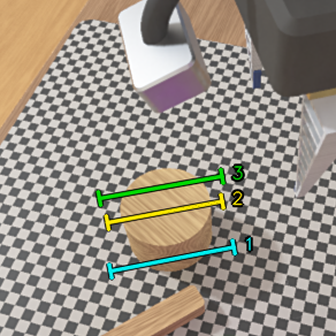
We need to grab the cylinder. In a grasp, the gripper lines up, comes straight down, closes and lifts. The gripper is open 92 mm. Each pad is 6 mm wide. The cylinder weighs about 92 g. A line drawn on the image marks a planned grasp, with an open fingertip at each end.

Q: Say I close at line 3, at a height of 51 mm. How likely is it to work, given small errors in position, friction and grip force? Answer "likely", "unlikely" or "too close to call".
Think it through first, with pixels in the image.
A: Open fingertips: (99, 198) and (222, 176)
Way in: clear.
Between the pads: nothing. They close 7 mm short of it.
Answer: unlikely
